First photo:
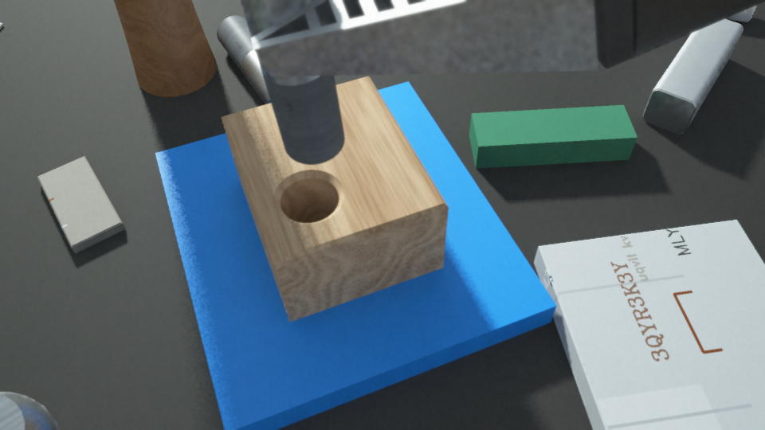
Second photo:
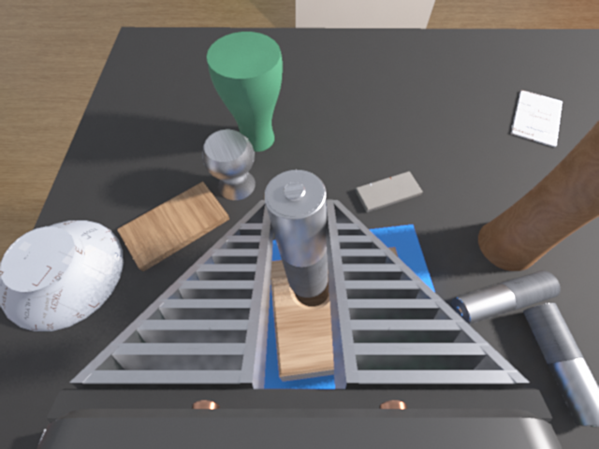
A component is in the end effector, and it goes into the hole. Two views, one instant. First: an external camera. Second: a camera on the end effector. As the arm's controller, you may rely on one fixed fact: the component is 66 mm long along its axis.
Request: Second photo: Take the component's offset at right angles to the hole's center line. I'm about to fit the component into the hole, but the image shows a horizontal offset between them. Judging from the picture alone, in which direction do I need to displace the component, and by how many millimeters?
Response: Right, 2.4 mm.
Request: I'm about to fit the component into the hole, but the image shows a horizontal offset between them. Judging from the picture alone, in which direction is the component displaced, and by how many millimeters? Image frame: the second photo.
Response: Left, 2.4 mm.
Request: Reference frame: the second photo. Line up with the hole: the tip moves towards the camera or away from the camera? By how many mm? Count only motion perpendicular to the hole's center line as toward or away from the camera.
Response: Away, 4.6 mm
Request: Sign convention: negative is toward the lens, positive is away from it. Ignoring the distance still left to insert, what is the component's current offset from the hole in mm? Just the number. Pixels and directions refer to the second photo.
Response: -4.6
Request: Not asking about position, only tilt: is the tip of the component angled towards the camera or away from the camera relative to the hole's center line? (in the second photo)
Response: Towards
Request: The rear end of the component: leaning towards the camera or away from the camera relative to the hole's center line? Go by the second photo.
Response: Away
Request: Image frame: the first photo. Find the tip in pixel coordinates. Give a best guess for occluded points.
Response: [314, 141]
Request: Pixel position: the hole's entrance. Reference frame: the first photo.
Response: [308, 196]
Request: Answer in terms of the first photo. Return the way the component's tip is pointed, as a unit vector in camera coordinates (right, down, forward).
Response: [0.06, 0.54, 0.84]
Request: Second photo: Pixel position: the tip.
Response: [307, 278]
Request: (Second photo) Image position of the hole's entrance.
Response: [311, 287]
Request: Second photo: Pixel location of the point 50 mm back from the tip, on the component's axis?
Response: [298, 220]
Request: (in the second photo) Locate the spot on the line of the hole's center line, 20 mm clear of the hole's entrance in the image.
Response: [313, 274]
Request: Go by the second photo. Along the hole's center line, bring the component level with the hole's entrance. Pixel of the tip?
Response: [306, 295]
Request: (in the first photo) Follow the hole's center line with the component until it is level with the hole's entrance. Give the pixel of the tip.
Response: [323, 199]
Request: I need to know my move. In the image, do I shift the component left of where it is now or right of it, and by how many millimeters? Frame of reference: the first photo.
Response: Left of it, 4.5 mm
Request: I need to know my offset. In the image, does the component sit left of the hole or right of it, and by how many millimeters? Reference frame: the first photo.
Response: Right of it, 4.5 mm
